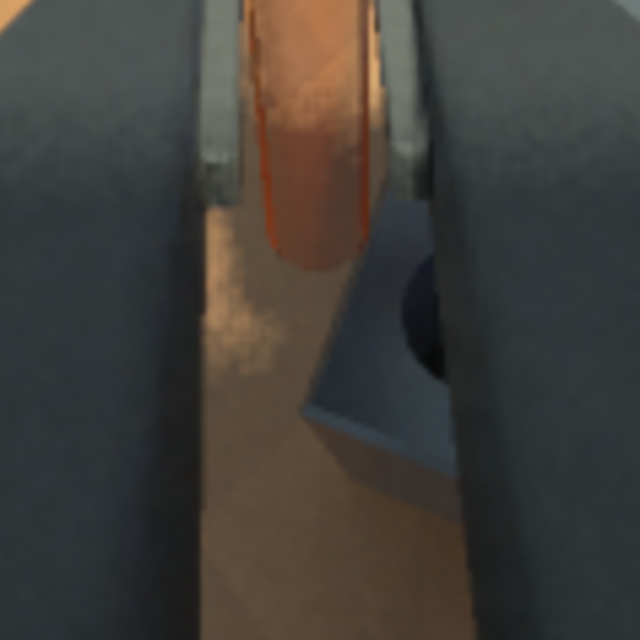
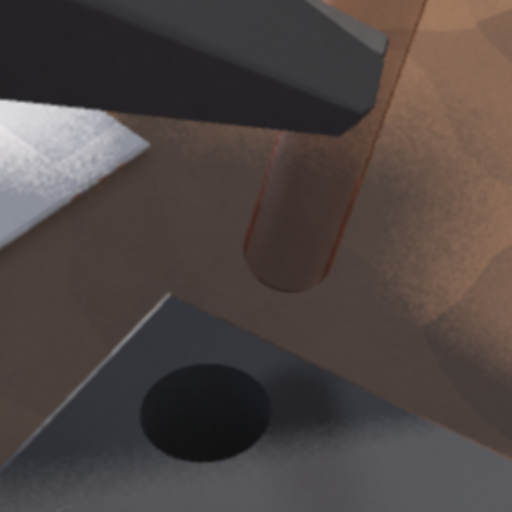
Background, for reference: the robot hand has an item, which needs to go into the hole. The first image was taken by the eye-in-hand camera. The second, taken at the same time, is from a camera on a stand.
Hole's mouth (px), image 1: [473, 314]
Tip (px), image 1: [318, 228]
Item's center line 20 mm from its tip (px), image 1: [311, 96]
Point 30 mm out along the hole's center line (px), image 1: [453, 225]
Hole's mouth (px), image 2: [205, 412]
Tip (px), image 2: [286, 258]
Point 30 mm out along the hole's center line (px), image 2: [188, 188]
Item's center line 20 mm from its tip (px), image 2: [328, 133]
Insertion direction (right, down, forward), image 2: [0.02, 0.72, 0.69]
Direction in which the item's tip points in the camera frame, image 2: [-0.20, 0.60, 0.78]
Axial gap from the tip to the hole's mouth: 9.6 mm
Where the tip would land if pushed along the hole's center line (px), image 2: [289, 326]
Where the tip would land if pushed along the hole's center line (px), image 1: [331, 255]
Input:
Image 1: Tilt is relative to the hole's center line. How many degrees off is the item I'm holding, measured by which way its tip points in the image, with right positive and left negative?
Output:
-5.7°
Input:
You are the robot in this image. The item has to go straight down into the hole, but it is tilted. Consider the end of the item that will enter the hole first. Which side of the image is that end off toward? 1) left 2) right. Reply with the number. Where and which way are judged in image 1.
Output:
1
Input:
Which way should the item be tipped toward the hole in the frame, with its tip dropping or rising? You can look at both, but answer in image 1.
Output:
rising
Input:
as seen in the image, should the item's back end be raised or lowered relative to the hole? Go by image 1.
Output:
it should be lowered.
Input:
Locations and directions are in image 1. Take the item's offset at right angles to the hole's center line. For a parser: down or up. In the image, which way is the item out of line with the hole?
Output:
up
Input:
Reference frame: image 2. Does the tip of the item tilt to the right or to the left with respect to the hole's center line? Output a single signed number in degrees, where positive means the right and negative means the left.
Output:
-12.5
